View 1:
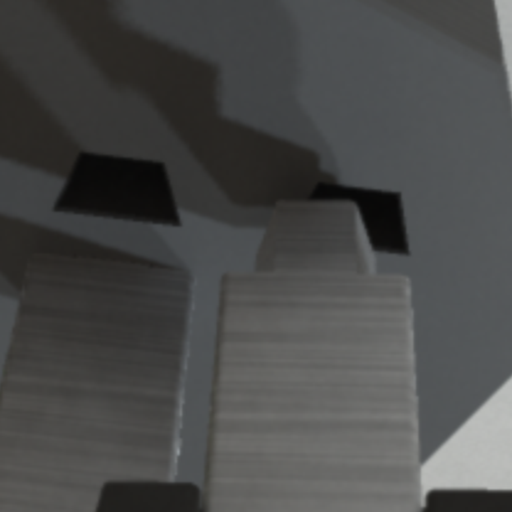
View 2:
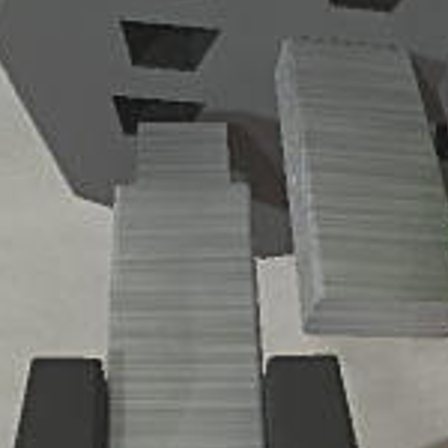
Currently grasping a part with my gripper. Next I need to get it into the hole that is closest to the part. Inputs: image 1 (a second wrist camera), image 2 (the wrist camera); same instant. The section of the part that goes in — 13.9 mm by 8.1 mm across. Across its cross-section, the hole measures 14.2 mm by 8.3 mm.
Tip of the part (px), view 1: (316, 226)
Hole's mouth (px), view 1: (352, 218)
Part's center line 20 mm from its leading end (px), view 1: (314, 347)
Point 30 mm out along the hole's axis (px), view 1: (355, 403)
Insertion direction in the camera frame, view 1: [0.03, -0.67, 0.74]
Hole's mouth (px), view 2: (155, 118)
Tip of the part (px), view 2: (182, 138)
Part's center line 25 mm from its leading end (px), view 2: (183, 267)
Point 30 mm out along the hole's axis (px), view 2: (153, 272)
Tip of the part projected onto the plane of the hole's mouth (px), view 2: (182, 123)
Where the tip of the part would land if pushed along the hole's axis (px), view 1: (316, 208)
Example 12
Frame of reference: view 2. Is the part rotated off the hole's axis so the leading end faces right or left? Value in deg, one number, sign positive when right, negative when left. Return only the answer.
0
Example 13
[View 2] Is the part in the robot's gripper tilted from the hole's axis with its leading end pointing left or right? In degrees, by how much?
0°
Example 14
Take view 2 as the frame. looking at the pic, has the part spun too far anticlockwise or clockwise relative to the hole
anticlockwise
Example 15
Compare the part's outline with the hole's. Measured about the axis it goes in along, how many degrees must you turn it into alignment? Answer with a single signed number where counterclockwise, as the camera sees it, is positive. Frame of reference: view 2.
-8 degrees
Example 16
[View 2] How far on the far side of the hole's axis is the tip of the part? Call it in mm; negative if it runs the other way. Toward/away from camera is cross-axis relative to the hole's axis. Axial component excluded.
1
